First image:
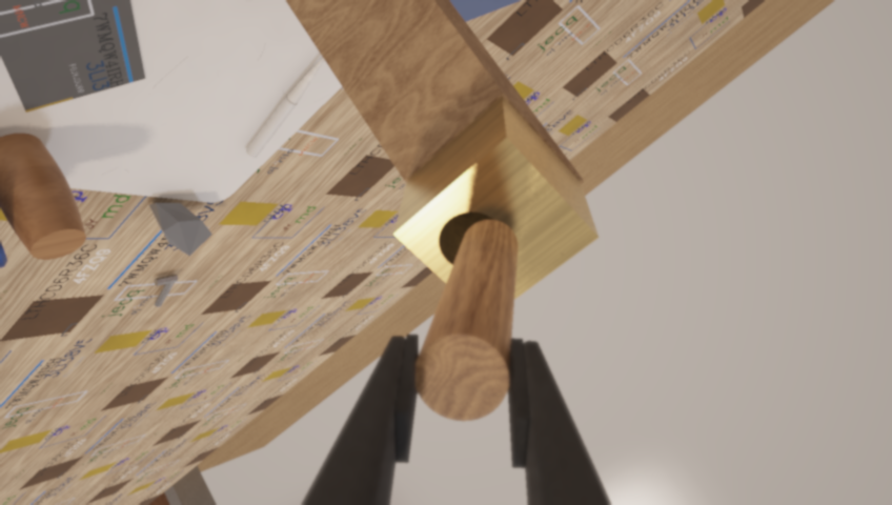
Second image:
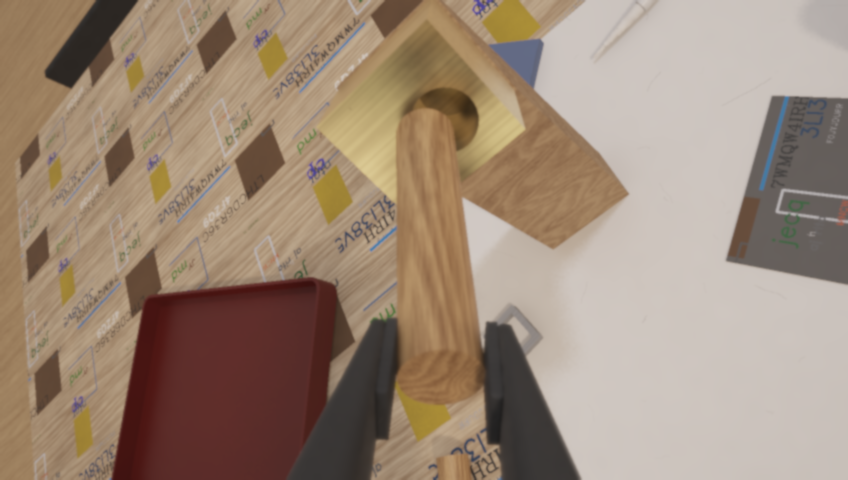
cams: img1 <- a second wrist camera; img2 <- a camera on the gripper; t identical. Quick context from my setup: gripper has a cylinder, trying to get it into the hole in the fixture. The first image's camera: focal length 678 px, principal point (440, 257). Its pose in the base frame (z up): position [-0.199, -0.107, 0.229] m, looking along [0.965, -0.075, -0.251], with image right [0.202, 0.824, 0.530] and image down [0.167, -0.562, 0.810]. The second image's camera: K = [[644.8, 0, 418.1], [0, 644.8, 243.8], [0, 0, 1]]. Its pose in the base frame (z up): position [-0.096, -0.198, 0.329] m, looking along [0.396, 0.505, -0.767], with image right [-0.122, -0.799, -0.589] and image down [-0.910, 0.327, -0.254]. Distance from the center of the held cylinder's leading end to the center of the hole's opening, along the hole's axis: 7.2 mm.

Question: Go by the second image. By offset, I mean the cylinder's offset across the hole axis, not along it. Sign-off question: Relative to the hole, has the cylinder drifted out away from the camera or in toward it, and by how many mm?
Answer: Out away from the camera, 2.4 mm
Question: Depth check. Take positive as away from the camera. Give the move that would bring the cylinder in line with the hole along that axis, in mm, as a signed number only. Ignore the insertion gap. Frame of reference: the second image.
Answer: -2.4
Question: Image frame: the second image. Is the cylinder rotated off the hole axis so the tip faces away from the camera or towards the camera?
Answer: Towards
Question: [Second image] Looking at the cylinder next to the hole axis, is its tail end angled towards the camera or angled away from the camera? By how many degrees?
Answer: Away, 12°
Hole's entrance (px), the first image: (471, 241)
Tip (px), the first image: (490, 247)
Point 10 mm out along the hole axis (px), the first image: (470, 256)
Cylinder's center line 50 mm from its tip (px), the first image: (478, 299)
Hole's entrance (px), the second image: (444, 121)
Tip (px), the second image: (424, 134)
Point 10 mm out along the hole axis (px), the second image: (444, 131)
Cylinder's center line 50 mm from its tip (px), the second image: (431, 236)
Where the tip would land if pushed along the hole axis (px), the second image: (425, 126)
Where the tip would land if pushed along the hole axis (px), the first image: (489, 236)
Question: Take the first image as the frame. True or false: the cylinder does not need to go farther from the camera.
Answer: False
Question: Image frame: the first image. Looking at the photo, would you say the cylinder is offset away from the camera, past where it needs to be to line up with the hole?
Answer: No
